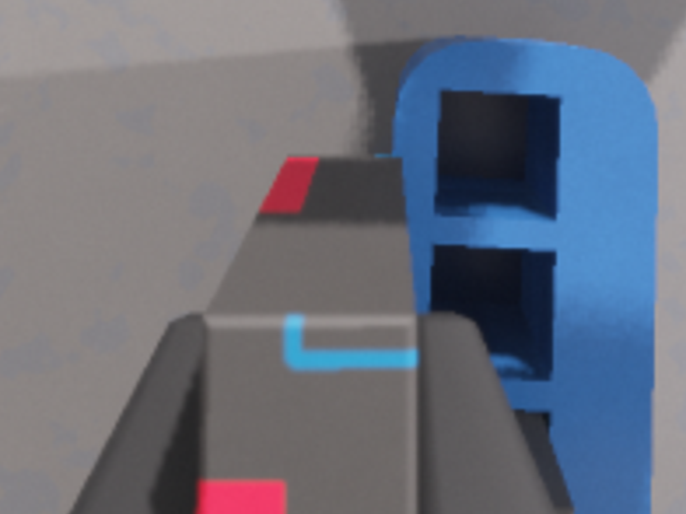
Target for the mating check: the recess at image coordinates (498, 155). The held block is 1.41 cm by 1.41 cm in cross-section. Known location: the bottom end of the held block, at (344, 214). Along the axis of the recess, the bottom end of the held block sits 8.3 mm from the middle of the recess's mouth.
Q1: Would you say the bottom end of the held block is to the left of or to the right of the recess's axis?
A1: Left
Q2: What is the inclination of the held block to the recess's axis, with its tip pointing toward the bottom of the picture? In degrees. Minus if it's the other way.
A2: -2
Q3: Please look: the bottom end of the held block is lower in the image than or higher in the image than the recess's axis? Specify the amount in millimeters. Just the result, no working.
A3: Lower, 6.2 mm
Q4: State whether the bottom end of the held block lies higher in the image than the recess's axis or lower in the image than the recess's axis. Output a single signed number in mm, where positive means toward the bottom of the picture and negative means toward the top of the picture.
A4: 6.2
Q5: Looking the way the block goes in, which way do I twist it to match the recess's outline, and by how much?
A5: Clockwise, 3°
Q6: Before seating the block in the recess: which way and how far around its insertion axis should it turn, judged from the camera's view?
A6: clockwise 3°
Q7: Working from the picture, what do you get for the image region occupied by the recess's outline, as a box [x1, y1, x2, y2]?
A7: [433, 89, 561, 222]
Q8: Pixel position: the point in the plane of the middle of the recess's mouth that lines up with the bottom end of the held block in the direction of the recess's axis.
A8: (347, 204)
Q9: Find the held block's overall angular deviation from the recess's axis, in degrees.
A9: 2 deg
